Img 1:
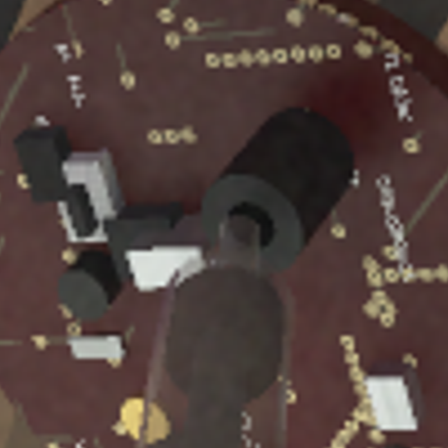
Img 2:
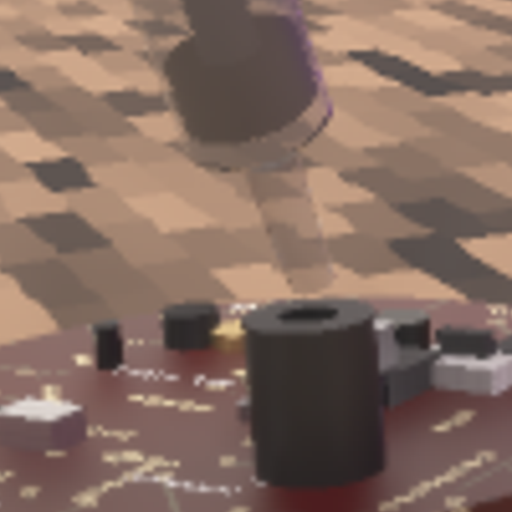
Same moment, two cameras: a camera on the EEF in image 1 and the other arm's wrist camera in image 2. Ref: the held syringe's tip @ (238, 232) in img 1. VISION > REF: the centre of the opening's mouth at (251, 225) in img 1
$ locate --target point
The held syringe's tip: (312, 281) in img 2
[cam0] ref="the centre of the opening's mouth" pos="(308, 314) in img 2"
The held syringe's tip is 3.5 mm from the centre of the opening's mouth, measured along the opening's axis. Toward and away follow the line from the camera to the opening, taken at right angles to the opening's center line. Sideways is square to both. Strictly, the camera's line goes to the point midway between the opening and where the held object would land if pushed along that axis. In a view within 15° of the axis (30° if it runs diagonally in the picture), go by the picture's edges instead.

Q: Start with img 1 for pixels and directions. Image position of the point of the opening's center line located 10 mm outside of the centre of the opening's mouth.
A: (213, 274)
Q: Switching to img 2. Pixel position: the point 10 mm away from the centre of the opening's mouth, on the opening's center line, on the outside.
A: (299, 212)
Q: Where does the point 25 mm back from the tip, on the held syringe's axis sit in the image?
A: (233, 57)
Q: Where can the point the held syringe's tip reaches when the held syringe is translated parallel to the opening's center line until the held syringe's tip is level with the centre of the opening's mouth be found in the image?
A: (315, 317)
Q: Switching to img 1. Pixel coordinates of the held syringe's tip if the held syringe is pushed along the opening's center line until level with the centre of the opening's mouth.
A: (251, 215)
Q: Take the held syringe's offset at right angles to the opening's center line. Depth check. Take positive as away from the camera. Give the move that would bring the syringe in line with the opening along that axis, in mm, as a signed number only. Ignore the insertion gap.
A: +1.1
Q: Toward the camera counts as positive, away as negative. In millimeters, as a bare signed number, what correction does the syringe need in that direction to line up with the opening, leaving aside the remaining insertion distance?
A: -1.1
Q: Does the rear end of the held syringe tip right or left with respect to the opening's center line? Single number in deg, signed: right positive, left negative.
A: +13
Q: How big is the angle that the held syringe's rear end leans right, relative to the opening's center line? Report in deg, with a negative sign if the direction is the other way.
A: +13
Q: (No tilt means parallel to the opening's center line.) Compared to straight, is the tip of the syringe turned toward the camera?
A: No
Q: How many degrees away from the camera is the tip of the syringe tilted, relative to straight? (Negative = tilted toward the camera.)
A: 17°
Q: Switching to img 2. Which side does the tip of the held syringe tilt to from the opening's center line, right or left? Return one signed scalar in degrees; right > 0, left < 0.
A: +12
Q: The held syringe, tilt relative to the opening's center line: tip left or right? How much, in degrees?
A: Right, 12°
